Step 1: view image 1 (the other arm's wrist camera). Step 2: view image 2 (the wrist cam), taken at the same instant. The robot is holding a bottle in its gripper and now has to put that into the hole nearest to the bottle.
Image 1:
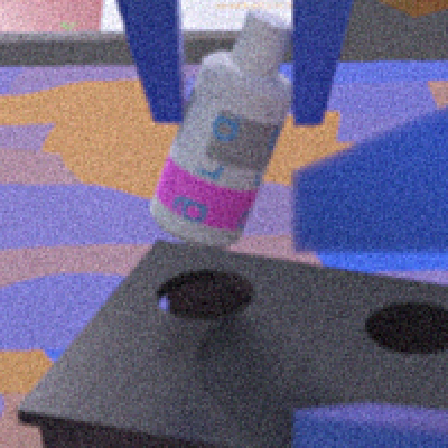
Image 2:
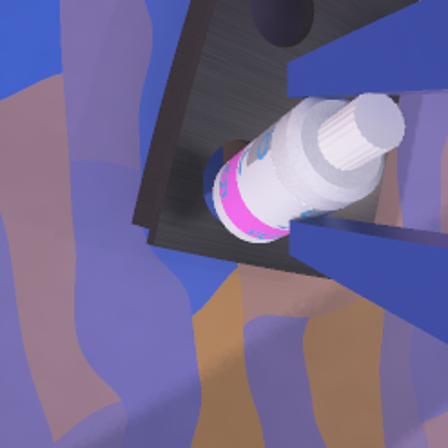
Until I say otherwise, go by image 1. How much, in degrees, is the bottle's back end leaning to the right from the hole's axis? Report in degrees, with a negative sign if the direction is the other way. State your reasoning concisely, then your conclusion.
Leading end at (192,230)
50 mm back along its center line: (267,31)
If it were straight, that would be at (181,25)
The difference has a component of 86.1 px to the right
At about 4.67 px/mm, that's 86.1 / 4.67 = 18.4 mm
Its back end leans asin(18.4 / 50) = 22° that way, so its leading end points to the left
Answer: +22
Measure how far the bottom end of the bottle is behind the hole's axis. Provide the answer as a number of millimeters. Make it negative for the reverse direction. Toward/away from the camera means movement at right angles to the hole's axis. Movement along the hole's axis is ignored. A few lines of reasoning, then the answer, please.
Image 1: leading end at (192,230), hole at (205,293)
Image 2: leading end at (252,200), hole at (239,183)
Let g be the gap along the axis, d the offset away from image 1's camera, and s the offset to the right in image 1
s ≈ -2.4 mm
In image 1 it looks 14.7 mm out along the axis: 0.85 g + 0.52 d = 14.7
In image 2 it looks 3.4 mm out along the axis: 0.57 g - 0.8 d - 0.21 s = 3.4
Solving: g = 13.6 mm, d = 6.1 mm
Answer: +6.1
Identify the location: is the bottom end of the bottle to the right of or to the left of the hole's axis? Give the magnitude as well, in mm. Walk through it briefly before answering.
Leading end at (192,230), hole at (205,293)
Gap along the axis ≈ 13.5 mm
Pushed straight in, it lands at (195,281)
Its miss has a component of 10.2 px to the left
Scale that way ≈ 4.33 px/mm
Offset = 10.2 / 4.33 = 2.4 mm
Answer: left, 2.4 mm
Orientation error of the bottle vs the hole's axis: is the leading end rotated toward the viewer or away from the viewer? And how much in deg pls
toward, 7°
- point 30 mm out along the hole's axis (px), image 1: (200,178)
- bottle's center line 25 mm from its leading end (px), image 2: (301,169)
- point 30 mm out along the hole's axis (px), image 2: (315,192)
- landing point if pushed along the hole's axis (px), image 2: (221,195)
